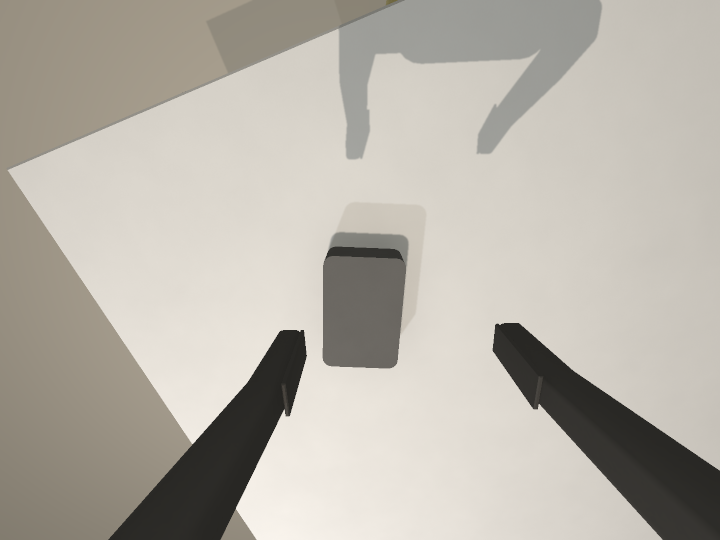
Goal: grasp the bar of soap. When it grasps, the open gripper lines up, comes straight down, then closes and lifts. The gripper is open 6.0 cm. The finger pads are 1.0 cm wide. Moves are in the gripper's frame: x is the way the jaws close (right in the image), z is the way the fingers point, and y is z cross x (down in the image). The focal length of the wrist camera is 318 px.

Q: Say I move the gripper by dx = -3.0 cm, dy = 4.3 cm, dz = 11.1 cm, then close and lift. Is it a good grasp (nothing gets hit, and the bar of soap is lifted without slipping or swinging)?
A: No.
